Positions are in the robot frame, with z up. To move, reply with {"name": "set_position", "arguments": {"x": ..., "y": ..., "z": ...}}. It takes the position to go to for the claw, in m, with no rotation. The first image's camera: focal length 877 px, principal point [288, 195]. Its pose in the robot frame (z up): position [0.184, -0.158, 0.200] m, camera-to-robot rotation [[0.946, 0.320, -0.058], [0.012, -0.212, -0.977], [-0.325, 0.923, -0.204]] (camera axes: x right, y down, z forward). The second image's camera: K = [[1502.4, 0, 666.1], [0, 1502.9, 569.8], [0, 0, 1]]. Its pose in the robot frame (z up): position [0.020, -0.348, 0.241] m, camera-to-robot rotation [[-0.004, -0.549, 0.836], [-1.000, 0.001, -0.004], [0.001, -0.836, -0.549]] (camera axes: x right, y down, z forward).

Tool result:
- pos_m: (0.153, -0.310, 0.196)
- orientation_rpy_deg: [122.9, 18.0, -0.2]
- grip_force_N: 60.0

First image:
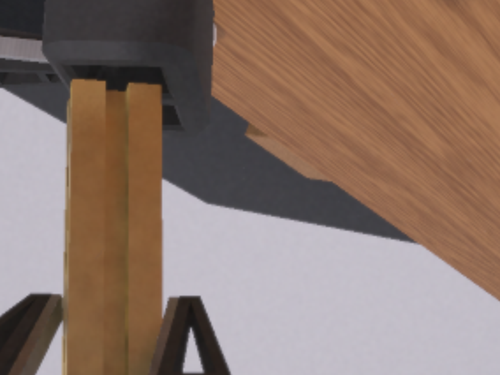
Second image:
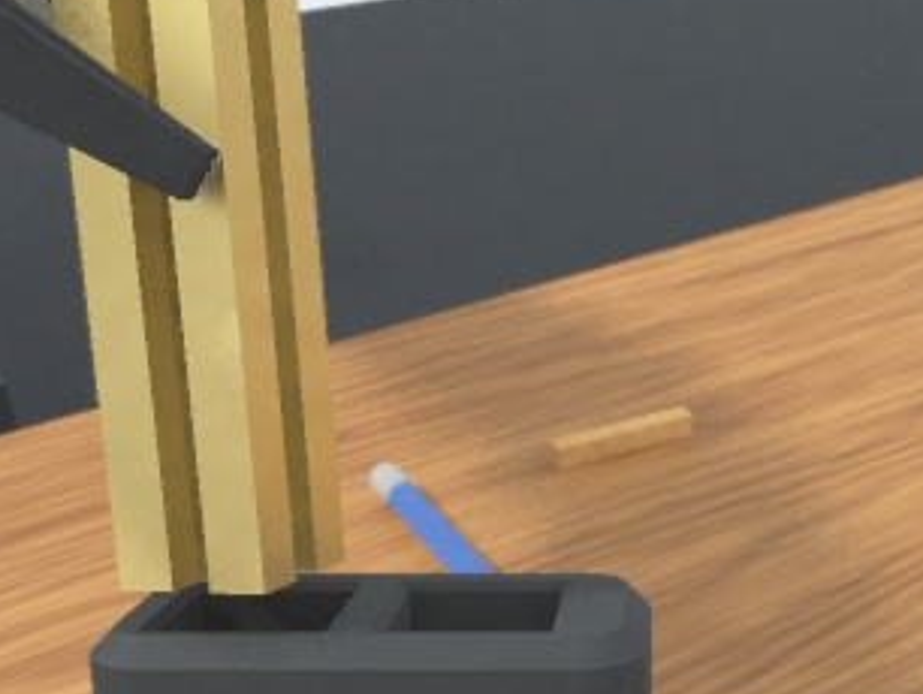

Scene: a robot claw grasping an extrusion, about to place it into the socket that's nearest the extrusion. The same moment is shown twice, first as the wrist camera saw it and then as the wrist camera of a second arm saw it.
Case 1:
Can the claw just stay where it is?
{"name": "set_position", "arguments": {"x": 0.153, "y": -0.310, "z": 0.196}}
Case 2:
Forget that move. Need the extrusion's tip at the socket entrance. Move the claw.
{"name": "set_position", "arguments": {"x": 0.153, "y": -0.311, "z": 0.193}}
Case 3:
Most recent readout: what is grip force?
60.0 N
